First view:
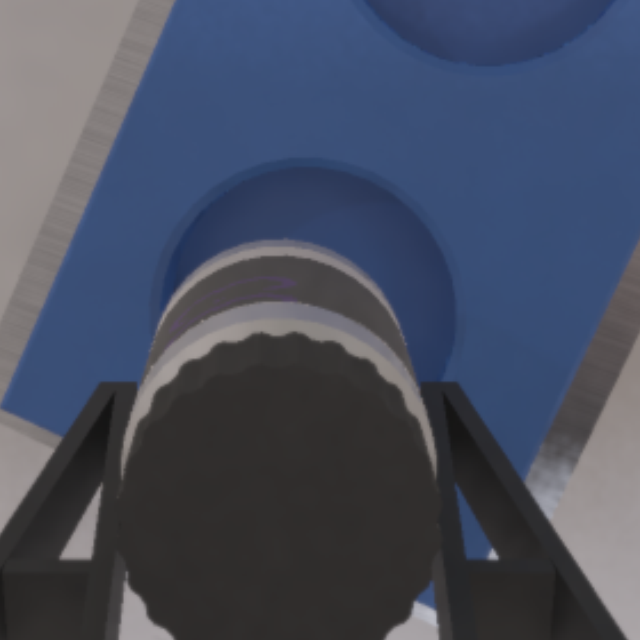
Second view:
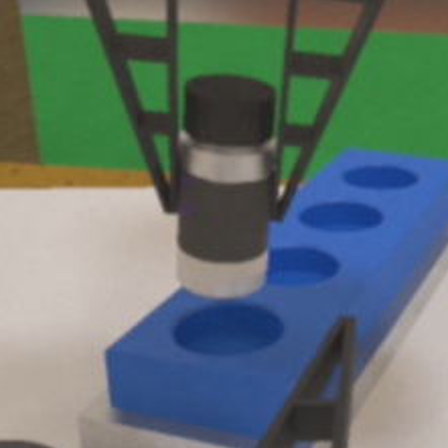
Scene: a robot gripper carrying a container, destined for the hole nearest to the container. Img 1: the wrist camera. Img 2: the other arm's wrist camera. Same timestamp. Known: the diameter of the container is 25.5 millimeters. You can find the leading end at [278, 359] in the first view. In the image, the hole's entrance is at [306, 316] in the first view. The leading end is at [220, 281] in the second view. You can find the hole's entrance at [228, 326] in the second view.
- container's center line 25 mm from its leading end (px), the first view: [278, 417]
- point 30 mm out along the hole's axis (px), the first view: [279, 358]
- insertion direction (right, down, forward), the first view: [0.10, -0.11, 0.99]
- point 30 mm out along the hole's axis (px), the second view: [223, 234]
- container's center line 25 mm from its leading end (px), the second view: [225, 202]
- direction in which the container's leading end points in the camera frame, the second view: [-0.14, 0.88, 0.45]
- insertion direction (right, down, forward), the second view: [-0.03, 0.91, 0.42]
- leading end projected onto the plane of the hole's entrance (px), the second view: [223, 330]
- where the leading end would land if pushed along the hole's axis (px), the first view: [293, 336]

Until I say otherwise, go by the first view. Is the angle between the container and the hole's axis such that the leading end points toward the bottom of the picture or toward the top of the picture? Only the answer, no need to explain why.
up

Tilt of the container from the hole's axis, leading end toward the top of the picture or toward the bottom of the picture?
up

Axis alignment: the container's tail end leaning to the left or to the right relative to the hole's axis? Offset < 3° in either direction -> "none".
right

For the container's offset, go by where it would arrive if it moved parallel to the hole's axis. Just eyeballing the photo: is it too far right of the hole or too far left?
It's too far left.

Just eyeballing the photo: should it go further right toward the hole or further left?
It should go further right.

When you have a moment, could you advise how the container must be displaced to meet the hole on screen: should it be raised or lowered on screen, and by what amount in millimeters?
Raised, 2.3 mm

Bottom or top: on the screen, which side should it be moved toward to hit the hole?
top

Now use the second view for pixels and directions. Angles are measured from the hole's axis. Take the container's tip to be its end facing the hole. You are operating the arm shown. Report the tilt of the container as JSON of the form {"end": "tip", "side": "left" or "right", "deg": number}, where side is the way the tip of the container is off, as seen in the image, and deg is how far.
{"end": "tip", "side": "left", "deg": 5.5}
